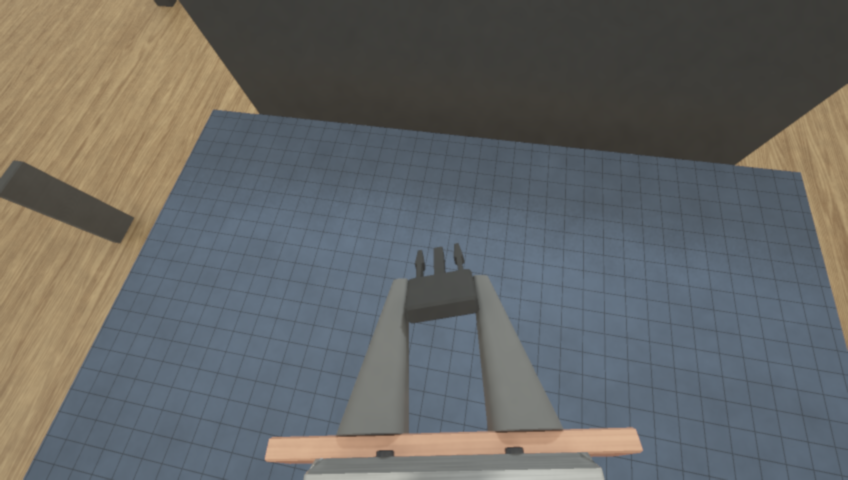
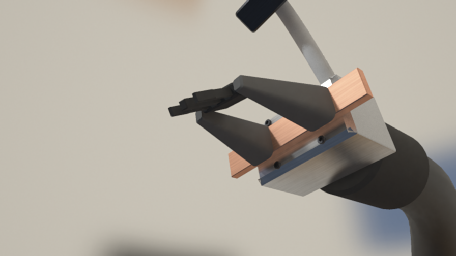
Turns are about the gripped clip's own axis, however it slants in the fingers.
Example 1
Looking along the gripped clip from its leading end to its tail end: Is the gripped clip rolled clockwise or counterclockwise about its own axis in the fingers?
clockwise

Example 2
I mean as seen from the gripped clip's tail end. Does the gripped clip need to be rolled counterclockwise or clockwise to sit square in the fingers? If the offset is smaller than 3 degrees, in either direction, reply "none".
clockwise

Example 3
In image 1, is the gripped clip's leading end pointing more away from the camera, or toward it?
away

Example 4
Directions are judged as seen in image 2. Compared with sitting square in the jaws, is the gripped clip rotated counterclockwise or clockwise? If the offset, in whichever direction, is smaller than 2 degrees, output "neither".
clockwise

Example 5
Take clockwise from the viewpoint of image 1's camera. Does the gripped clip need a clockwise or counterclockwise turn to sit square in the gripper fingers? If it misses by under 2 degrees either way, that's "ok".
clockwise
